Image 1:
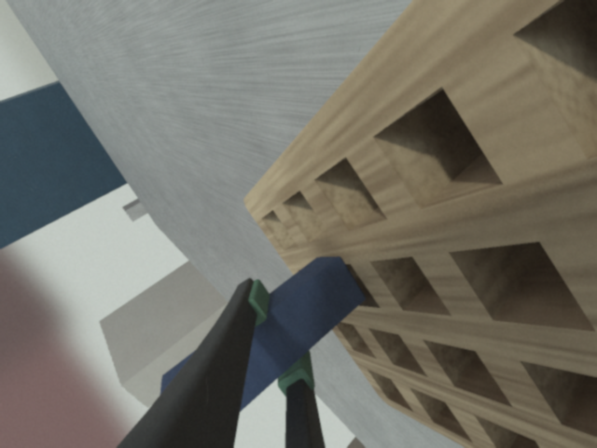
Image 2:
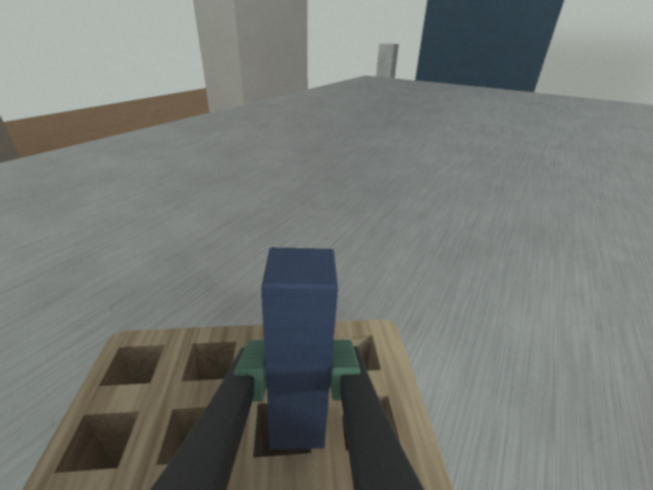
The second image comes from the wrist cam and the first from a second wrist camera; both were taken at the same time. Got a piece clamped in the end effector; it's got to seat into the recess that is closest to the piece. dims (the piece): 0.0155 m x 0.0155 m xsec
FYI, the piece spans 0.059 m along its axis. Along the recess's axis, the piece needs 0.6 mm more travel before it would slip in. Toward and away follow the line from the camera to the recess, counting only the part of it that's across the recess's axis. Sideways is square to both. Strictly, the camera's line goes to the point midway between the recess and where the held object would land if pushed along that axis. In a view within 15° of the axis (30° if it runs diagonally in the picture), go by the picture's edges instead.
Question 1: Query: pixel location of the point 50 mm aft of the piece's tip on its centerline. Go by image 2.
[300, 295]

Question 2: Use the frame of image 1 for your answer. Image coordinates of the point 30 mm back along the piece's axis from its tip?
[266, 337]

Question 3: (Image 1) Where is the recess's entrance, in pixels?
[351, 286]

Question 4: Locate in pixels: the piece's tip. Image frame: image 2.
[298, 424]

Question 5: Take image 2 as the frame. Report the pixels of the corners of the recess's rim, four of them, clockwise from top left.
[257, 403], [308, 400], [311, 453], [252, 457]

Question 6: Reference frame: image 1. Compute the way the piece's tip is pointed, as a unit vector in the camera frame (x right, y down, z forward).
[0.76, -0.53, 0.37]

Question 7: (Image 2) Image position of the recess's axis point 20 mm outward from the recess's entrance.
[279, 386]

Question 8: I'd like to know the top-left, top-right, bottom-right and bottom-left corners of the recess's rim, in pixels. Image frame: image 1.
[325, 266], [350, 263], [380, 308], [352, 305]

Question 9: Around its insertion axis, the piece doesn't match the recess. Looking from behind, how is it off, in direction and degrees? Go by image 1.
Clockwise by 3°

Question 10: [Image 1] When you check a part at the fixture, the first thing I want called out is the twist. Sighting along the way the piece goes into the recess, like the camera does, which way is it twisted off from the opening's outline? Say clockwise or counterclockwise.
clockwise

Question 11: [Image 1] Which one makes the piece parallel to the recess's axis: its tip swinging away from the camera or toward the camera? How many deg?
Away, 2°

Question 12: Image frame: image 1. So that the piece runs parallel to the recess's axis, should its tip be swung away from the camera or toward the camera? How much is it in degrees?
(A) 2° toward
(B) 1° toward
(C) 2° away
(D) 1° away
C

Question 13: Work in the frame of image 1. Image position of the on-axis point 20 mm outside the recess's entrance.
[306, 327]

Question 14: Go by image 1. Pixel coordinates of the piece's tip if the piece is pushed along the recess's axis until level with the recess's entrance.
[342, 274]

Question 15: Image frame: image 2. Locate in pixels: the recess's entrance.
[282, 427]

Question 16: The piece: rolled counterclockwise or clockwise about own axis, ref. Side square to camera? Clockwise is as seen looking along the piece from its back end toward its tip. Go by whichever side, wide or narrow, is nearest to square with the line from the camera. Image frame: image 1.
Clockwise

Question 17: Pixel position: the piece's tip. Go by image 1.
[341, 275]

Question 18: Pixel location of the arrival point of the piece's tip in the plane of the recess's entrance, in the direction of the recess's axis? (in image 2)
[298, 425]

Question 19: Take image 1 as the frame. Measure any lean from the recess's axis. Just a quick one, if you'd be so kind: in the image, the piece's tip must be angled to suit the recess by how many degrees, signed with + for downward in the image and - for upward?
-2°

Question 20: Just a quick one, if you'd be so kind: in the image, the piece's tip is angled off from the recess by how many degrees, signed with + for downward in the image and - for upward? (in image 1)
+2°
